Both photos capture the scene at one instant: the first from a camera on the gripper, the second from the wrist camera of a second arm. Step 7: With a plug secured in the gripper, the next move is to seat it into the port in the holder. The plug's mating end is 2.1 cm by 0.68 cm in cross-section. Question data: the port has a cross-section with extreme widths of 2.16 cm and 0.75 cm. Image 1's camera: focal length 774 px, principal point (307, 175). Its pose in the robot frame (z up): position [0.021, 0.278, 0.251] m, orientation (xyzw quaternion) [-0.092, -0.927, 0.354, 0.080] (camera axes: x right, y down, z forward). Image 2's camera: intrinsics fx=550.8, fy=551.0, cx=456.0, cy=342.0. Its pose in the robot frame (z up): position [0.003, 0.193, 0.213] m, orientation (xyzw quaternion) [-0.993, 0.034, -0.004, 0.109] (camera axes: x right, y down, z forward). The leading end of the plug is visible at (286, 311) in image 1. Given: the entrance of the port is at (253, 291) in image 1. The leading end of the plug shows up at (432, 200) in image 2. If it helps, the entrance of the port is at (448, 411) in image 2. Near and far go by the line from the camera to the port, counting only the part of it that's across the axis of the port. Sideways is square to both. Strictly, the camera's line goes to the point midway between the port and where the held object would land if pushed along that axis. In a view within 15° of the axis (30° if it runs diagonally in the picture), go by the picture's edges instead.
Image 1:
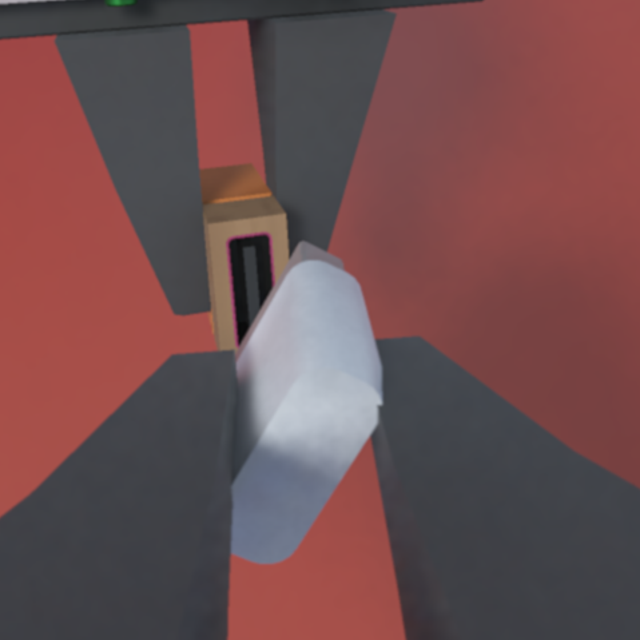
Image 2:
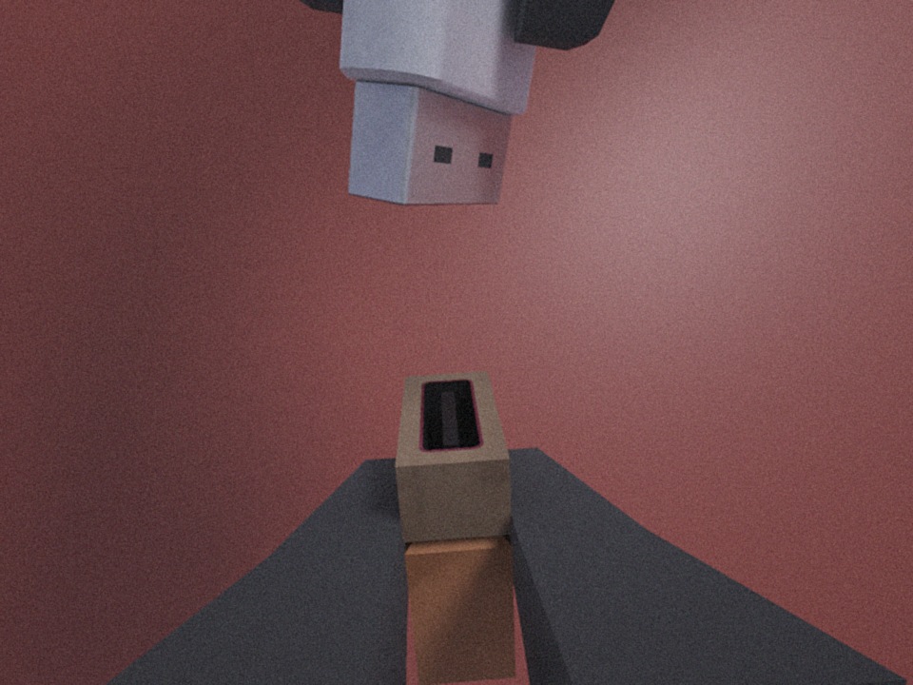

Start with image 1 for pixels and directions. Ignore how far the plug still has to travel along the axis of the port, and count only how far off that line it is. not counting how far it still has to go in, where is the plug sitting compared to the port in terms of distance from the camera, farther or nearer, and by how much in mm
nearer, 10.0 mm

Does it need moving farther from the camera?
Yes.
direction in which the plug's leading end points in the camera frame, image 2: [-0.13, 0.94, 0.32]
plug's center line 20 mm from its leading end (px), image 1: (290, 389)
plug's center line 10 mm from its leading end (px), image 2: (443, 101)

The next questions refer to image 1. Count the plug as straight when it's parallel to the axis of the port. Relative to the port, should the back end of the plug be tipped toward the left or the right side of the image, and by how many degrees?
Toward the right side, 11 degrees

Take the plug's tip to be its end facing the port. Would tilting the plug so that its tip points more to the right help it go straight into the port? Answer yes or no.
no
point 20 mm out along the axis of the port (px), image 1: (275, 343)
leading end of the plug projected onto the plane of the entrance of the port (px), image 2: (449, 448)
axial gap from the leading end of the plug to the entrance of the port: 30.8 mm

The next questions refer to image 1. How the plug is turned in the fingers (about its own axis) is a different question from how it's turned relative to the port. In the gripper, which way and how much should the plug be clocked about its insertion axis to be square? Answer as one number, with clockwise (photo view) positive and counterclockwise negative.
-32°

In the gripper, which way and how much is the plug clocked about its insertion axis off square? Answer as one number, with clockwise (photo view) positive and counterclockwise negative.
32°

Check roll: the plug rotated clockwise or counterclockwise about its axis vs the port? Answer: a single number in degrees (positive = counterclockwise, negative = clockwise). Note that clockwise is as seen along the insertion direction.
-32

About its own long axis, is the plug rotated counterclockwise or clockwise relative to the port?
clockwise
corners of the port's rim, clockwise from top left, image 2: (424, 383), (469, 379), (480, 447), (422, 451)

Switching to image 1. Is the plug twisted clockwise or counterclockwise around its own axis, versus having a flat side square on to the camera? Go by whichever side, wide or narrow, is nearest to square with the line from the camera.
clockwise
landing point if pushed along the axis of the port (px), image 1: (250, 236)
